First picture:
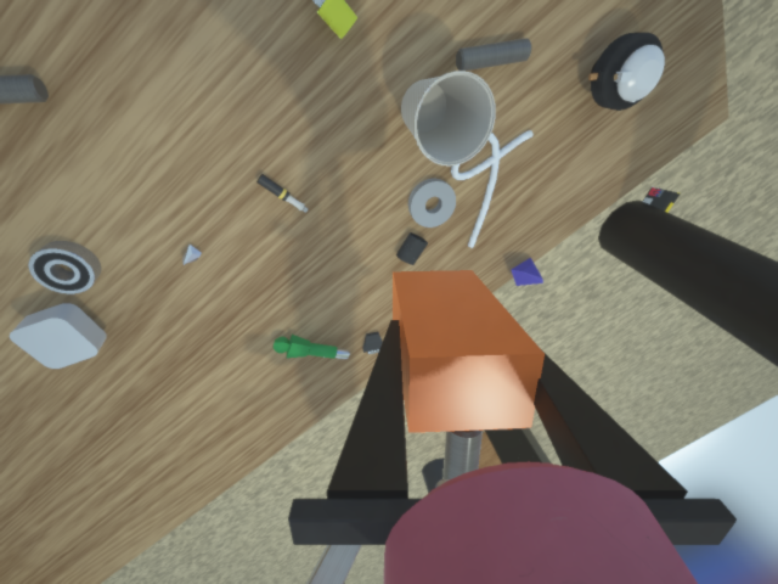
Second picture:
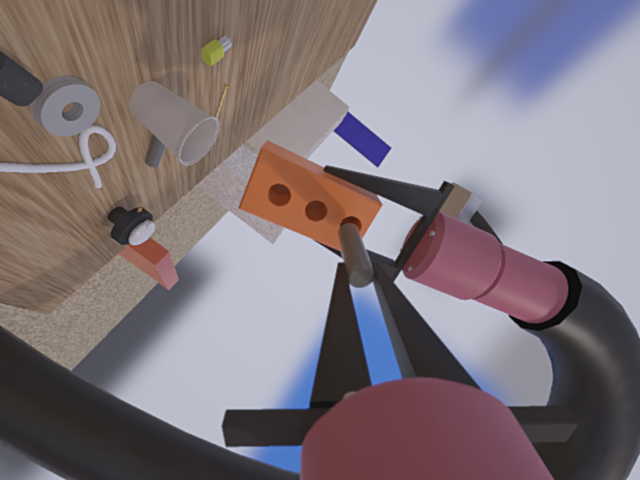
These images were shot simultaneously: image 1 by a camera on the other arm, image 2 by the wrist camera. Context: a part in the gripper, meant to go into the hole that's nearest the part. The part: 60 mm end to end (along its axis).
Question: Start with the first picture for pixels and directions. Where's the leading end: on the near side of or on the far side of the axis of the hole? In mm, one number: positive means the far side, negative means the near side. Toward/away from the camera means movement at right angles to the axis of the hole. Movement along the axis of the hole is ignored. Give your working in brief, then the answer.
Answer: The first picture: leading end at (464,421), hole at (463,409)
The second picture: leading end at (348,232), hole at (350,226)
Let g be the gap along the axis, d the offset away from the first picture's camera, and s the offset to the right in the first picture
s ≈ 0.9 mm
In the first picture it looks 5.3 mm out along the axis: 0.78 g - 0.63 d = 5.3
In the second picture it looks -2.9 mm across the axis (right is positive): -0.9 d - 0.44 s = -2.9
Solving: g = 9.0 mm, d = 2.8 mm
=> 2.8
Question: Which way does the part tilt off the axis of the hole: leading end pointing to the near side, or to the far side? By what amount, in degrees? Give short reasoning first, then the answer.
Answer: Leading end at (464,421)
30 mm back along its center line: (460,471)
If it were straight, that would be at (460,471)
The difference has a component of 0.0 px to the near side
At about 1.7 px/mm, that's 0.0 / 1.7 = 0.0 mm
Its back end leans asin(0.0 / 30) = 0° that way
=> 0°
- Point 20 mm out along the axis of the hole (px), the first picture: (460,444)
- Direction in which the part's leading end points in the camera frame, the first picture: [0.00, -0.93, -0.37]
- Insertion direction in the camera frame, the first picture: [0.00, -0.93, -0.37]
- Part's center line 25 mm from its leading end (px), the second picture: (352,248)
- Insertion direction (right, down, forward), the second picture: [-0.03, -0.45, 0.89]
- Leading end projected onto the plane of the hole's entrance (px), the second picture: (346,227)
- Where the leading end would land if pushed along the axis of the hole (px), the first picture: (466,405)
